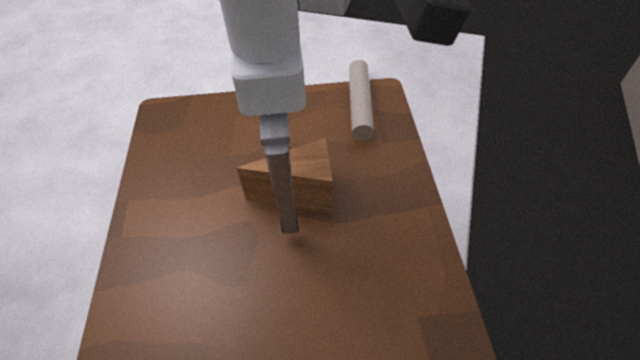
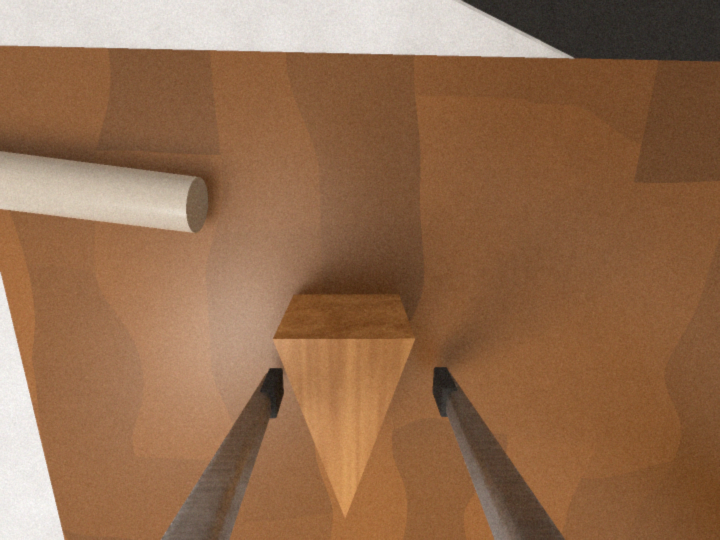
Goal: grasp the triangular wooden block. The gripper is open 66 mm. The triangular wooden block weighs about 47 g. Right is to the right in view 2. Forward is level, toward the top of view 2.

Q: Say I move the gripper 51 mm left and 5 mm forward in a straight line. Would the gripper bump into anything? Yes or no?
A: Yes
